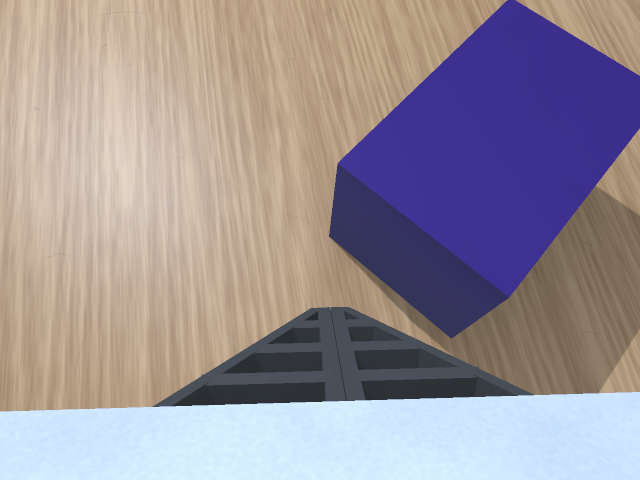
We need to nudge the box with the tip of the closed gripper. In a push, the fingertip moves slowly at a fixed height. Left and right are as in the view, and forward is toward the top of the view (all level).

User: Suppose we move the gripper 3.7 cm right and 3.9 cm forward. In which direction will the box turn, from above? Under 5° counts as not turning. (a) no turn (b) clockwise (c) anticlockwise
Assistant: a

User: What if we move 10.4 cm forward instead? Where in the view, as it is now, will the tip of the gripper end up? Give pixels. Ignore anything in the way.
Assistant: [327, 19]

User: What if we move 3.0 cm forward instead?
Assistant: [329, 218]
